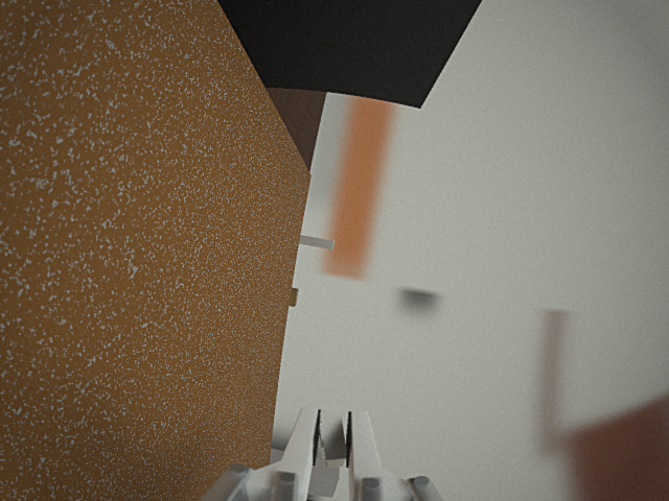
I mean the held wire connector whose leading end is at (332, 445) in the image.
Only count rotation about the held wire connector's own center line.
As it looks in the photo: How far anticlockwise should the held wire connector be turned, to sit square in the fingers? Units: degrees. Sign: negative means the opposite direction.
-11

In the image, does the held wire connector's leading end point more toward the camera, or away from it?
Away

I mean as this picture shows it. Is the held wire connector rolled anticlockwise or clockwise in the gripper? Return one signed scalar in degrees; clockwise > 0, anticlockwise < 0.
-11

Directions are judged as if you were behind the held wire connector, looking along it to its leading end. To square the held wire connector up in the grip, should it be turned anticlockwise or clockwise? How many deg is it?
Clockwise, 11°
